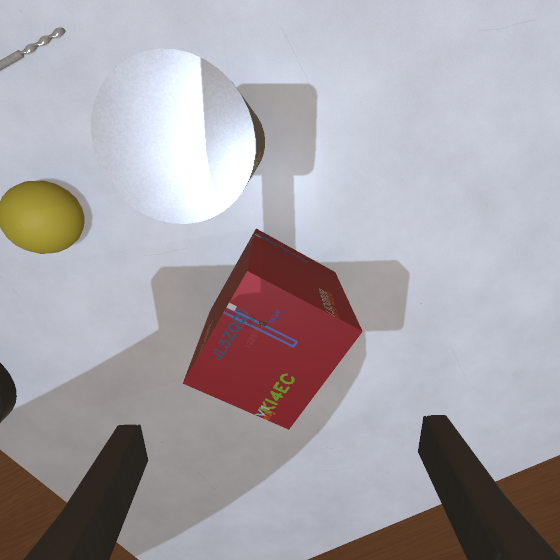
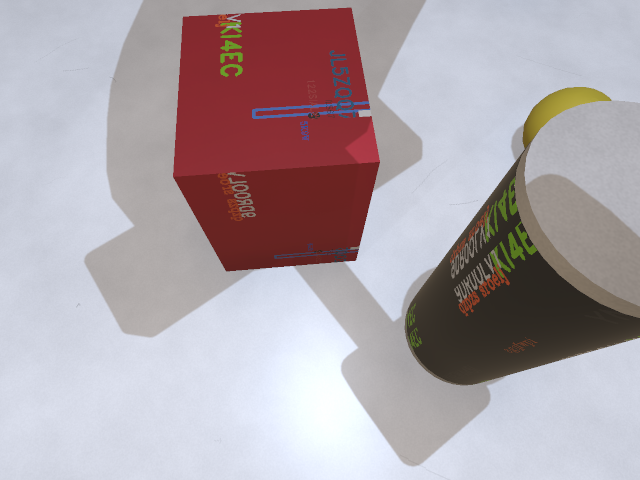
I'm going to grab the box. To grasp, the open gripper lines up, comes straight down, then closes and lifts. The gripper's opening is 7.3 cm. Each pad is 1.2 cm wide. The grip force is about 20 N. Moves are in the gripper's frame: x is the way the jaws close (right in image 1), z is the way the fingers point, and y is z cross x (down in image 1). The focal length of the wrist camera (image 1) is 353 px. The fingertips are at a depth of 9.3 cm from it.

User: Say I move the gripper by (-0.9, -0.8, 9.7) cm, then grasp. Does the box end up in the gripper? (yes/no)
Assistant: no

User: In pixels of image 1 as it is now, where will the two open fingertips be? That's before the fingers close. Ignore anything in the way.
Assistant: (189, 280) and (332, 276)
